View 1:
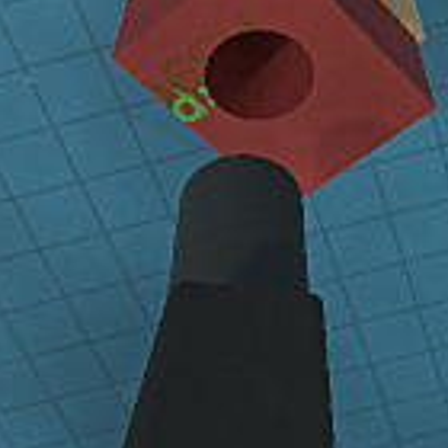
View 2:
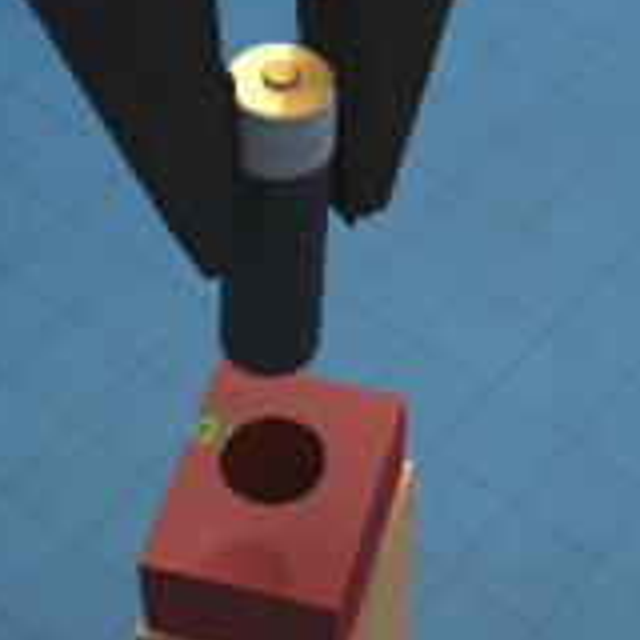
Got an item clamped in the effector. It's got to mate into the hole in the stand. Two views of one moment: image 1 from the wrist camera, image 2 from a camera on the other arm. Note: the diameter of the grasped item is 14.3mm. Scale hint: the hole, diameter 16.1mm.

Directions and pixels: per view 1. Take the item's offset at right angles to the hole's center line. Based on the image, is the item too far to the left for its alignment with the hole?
Yes
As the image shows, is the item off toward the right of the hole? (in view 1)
No
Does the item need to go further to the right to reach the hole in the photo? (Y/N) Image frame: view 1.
Y
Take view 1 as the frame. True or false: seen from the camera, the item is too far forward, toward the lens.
True
